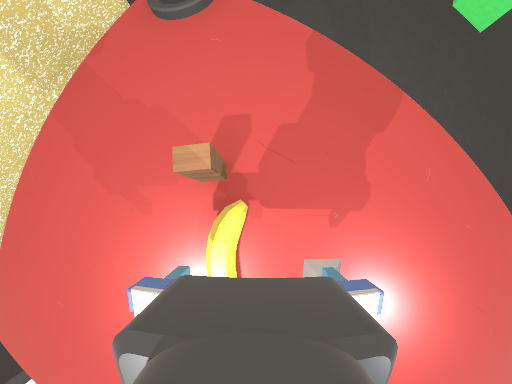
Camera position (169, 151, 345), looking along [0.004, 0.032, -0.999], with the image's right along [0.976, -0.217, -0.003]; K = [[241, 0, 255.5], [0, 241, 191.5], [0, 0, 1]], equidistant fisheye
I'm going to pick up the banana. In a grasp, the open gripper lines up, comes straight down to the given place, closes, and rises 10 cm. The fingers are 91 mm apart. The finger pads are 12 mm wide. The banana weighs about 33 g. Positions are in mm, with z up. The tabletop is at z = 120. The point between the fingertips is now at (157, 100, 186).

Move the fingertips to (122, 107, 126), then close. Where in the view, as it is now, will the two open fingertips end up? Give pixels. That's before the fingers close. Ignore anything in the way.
(170, 254) and (266, 258)

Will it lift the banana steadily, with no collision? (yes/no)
yes

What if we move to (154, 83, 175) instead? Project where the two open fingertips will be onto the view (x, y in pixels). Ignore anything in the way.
(196, 291) and (317, 292)

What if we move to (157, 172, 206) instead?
(156, 169) and (306, 169)

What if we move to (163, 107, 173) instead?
(200, 258) and (323, 259)
